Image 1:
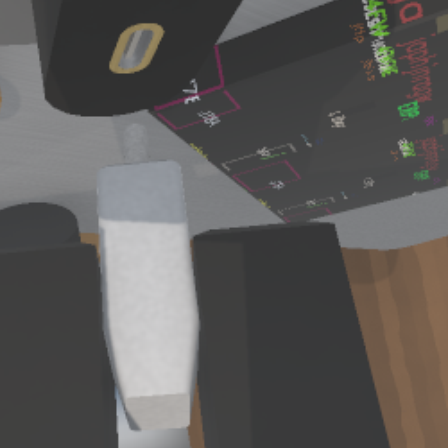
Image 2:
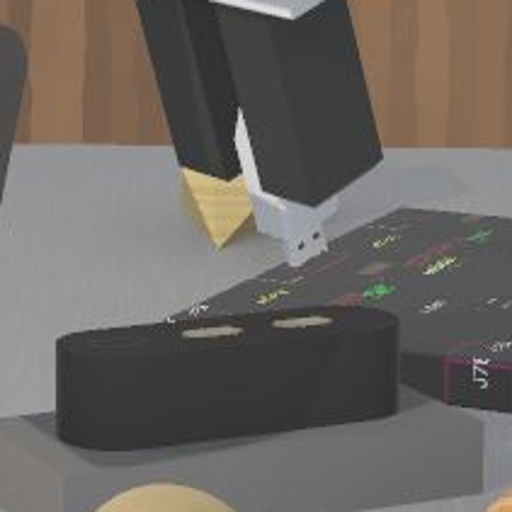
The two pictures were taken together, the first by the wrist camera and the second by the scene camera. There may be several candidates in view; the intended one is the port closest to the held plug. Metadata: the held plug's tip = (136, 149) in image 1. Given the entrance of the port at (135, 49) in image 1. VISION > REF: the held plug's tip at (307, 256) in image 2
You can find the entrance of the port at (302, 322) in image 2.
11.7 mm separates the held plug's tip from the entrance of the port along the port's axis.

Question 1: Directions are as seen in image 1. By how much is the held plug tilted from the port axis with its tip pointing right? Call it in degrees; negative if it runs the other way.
+3

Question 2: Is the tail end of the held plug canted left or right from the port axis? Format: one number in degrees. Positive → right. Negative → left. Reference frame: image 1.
-3

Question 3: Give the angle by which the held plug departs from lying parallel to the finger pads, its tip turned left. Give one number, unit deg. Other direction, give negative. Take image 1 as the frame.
0

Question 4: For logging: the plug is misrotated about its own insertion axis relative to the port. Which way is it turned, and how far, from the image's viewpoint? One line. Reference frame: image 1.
counterclockwise 14 degrees

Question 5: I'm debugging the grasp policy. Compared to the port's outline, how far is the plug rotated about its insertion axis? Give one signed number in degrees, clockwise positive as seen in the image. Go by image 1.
-14°

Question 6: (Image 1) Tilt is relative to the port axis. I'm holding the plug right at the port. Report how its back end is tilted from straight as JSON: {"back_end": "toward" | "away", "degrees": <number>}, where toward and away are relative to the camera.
{"back_end": "toward", "degrees": 22}

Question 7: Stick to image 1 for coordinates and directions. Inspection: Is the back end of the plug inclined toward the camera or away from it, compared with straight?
The back end is inclined 22° toward the camera.
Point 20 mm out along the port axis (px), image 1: (162, 219)
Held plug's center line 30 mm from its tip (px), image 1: (157, 403)
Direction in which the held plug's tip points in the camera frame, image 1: [-0.03, -0.87, 0.49]
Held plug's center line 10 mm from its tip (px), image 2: (294, 205)
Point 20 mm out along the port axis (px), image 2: (302, 205)
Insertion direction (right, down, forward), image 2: [0.01, 1.00, 0.09]
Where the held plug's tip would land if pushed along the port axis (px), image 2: (307, 324)
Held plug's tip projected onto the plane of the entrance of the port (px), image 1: (120, 50)
